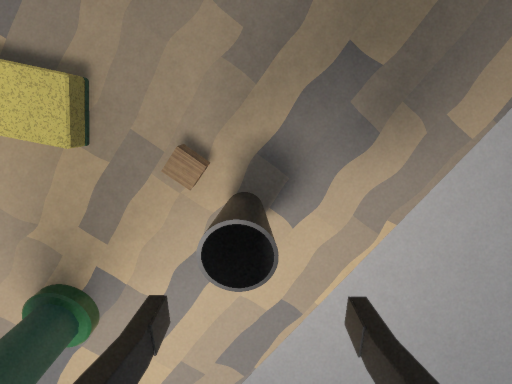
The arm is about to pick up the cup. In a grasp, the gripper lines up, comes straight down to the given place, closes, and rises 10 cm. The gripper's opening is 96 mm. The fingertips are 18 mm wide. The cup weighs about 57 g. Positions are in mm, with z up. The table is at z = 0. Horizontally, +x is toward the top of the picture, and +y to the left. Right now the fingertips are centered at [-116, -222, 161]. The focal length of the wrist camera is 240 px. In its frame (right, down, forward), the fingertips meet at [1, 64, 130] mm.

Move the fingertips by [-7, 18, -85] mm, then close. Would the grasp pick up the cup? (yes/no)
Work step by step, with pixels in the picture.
Open fingertips: [183, 243] and [290, 243]
Their height above the table: 76 mm
Way in: clear.
The fingers overlap it by 26 mm from their tips.
Width at the pads: 62 mm
Once gripped, the pads press on it about 5° from head-on.
Weight: about 57 g
Center of mass: [241, 228], 2 mm horizontally from the middle of where it's gripped
The pads can hold that.
Answer: yes

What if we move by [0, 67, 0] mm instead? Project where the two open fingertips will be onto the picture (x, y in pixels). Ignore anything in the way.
[45, 308] and [221, 309]

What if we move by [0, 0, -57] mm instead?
[195, 253] and [319, 253]
